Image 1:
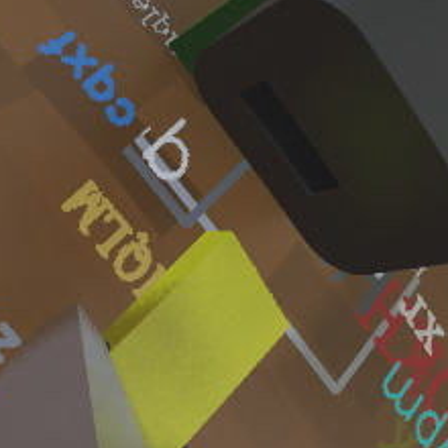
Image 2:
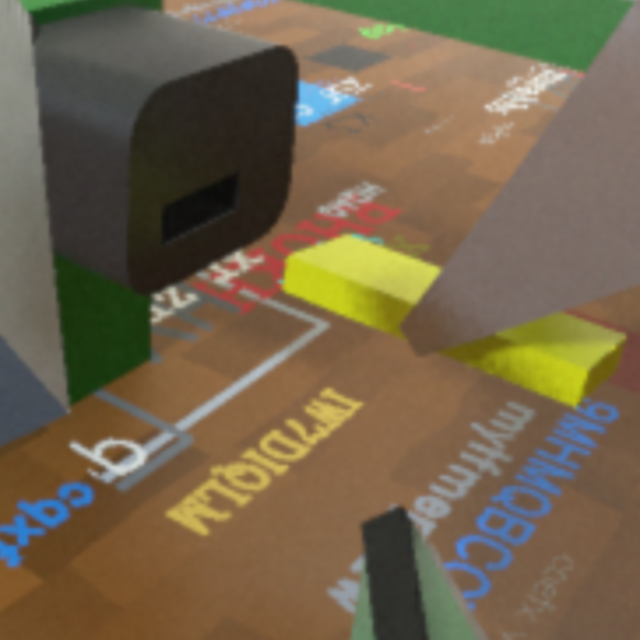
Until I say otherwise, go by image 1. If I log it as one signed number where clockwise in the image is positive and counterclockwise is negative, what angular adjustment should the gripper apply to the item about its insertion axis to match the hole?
-8.9°
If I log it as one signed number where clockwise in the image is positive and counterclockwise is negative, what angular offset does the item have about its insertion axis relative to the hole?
8.9°
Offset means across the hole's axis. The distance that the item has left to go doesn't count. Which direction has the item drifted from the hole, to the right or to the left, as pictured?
It has drifted to the right.
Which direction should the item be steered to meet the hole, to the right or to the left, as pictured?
It should be steered to the left.
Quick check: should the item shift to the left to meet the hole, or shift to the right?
It should shift to the left.
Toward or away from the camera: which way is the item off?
Away from the camera
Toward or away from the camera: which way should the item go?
Toward the camera
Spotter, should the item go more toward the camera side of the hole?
Yes
